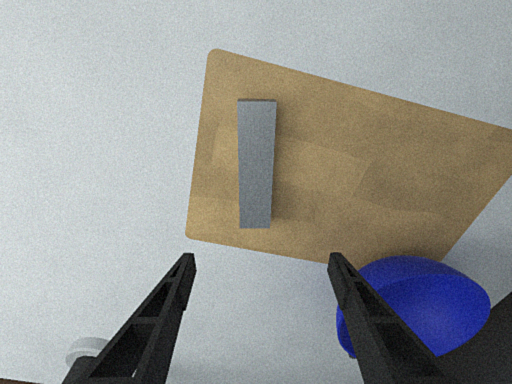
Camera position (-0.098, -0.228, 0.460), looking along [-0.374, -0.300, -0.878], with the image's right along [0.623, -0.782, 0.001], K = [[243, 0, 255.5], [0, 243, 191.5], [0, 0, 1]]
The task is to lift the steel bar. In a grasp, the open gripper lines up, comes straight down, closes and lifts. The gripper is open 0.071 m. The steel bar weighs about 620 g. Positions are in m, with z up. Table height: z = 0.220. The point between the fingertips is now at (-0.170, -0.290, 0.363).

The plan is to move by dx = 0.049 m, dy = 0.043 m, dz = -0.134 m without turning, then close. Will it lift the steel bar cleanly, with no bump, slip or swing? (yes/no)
no

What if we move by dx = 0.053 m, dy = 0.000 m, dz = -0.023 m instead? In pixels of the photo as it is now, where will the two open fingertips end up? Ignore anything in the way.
(257, 173) and (389, 173)

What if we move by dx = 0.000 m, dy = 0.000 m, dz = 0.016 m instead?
(188, 287) and (337, 286)
